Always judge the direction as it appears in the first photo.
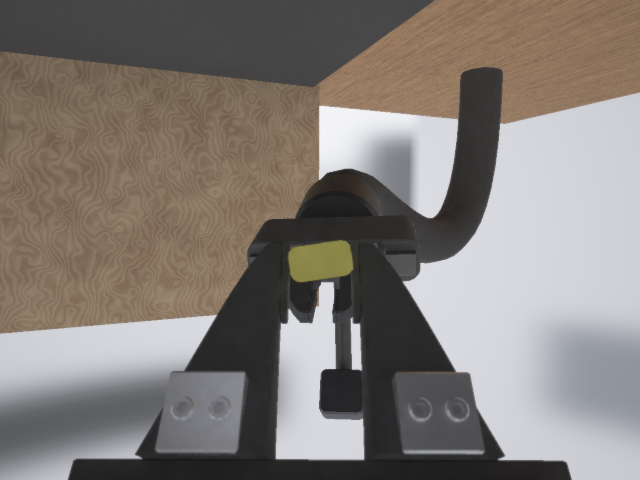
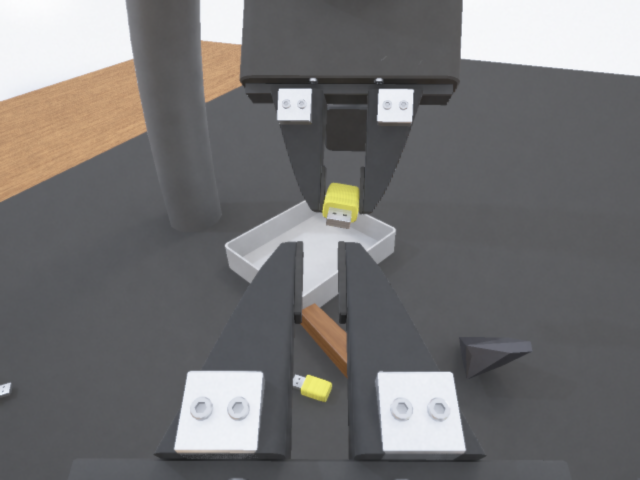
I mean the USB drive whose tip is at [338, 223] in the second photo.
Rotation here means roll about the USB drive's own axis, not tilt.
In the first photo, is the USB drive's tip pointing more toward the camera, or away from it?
Away
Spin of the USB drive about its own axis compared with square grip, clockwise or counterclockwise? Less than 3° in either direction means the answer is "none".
Counterclockwise
